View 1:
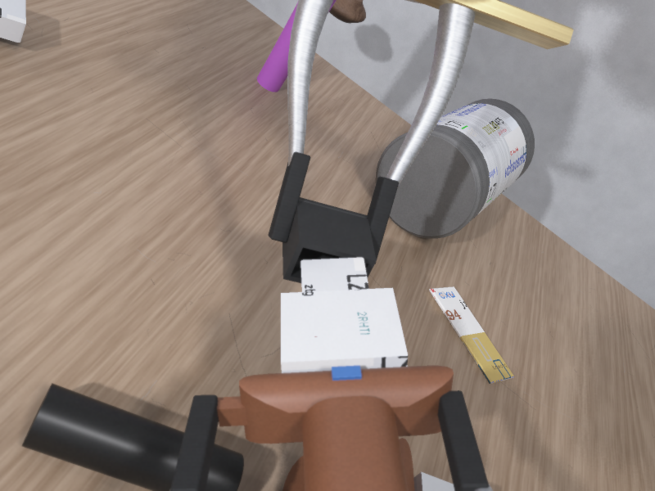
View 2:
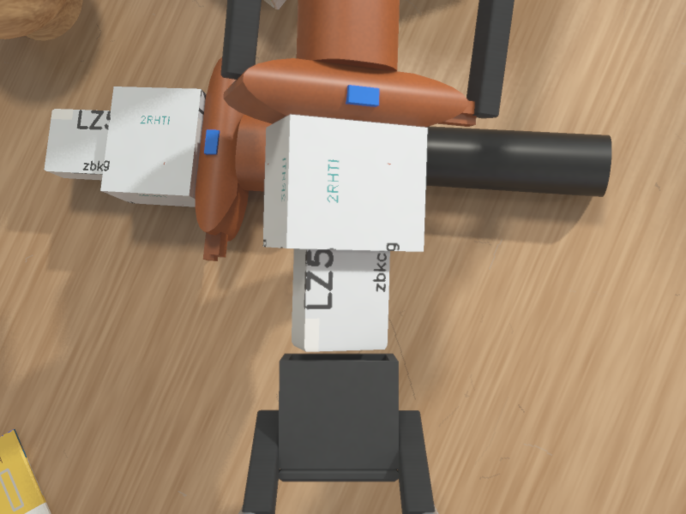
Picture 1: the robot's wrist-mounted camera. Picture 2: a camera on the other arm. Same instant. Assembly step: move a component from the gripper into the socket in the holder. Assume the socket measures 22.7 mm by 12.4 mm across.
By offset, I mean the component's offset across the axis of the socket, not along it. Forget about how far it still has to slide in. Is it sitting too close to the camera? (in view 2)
Yes
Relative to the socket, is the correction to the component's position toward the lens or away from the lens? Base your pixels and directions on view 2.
Away from the lens
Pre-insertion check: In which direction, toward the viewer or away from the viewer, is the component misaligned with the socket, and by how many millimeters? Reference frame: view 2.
Toward the viewer, 2.0 mm
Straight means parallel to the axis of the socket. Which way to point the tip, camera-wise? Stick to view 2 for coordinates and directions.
Toward the camera.
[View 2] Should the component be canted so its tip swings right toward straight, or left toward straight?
Right
